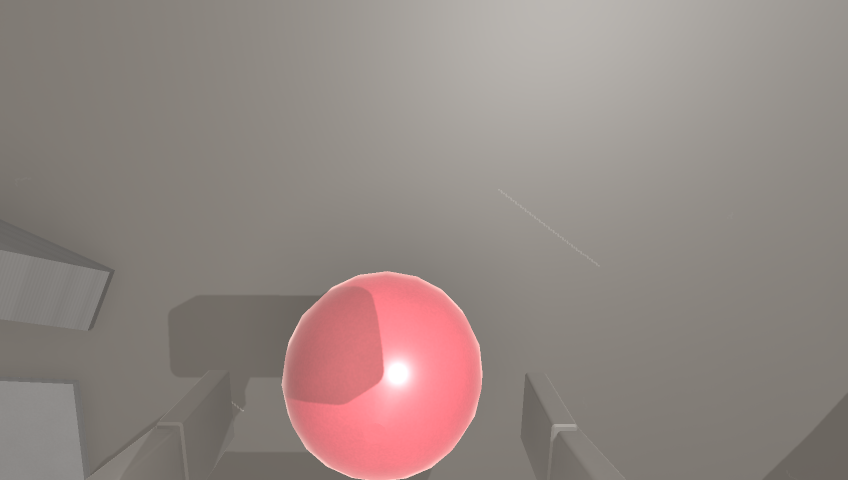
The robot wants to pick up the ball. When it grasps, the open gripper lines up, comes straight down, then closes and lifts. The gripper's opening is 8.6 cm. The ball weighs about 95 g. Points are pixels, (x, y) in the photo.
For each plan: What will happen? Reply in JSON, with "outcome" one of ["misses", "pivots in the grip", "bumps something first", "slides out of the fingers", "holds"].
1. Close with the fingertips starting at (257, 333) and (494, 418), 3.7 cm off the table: {"outcome": "holds"}
